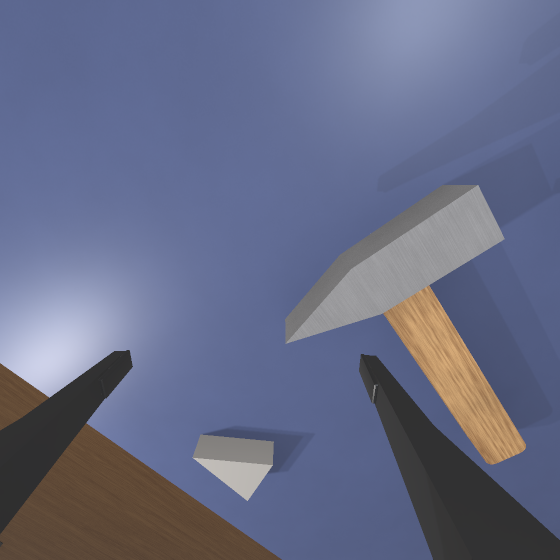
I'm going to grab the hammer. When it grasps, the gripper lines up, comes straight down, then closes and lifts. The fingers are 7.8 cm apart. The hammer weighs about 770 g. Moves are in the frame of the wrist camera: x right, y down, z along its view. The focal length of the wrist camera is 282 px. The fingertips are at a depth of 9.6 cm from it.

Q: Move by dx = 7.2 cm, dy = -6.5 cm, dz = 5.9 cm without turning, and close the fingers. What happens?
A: A finger hits the hammer on the way in.

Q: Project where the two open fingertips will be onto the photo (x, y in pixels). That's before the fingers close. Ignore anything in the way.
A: (318, 210) and (460, 212)

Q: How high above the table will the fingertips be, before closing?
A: 0.8 cm

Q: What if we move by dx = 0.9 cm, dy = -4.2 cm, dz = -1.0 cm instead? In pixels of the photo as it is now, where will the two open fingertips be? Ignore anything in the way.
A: (144, 230) and (399, 233)

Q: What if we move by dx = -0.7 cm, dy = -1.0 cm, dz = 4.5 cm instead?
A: (165, 314) and (320, 316)
